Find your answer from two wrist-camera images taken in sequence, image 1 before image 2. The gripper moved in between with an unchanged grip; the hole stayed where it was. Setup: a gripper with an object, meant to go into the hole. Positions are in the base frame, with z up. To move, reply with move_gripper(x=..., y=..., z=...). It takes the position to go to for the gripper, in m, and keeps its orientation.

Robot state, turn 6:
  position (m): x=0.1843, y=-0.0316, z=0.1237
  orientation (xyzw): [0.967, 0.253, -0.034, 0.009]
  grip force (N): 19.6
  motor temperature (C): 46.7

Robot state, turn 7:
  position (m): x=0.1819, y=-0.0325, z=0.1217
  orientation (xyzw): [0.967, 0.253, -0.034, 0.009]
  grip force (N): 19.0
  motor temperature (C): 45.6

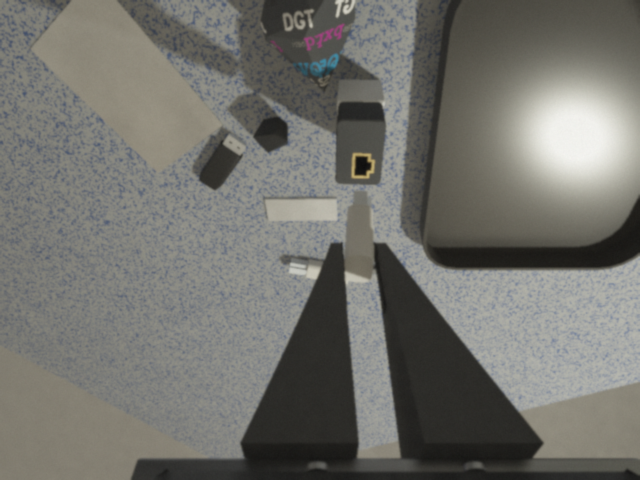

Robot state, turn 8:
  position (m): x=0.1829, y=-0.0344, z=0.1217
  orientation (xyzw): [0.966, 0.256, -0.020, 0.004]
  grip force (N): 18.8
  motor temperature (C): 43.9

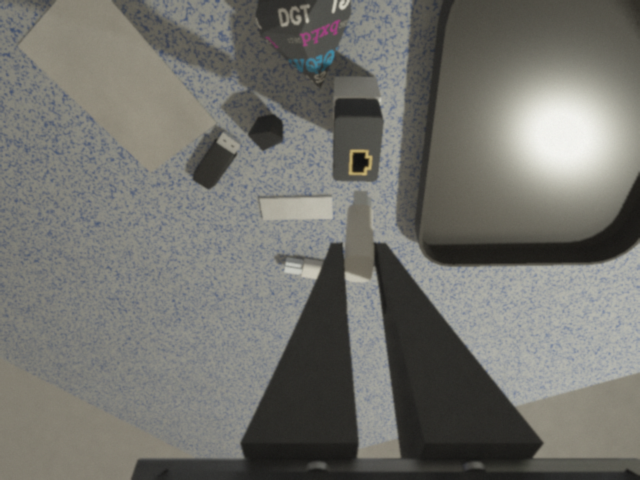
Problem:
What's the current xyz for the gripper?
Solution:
x=0.1829, y=-0.0344, z=0.1217
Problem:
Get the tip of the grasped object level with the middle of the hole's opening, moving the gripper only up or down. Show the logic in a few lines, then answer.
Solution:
Now at x=0.1829, y=-0.0344, z=0.1217
Move by x=0.0000, y=0.0000, z=-0.0193
x: 0.1829 + 0.0000 = 0.1829
y: -0.0344 + 0.0000 = -0.0344
z: 0.1217 - 0.0193 = 0.1024
So: move_gripper(x=0.1829, y=-0.0344, z=0.1024)
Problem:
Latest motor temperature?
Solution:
43.9 C
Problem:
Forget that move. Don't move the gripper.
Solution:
move_gripper(x=0.1829, y=-0.0344, z=0.1217)
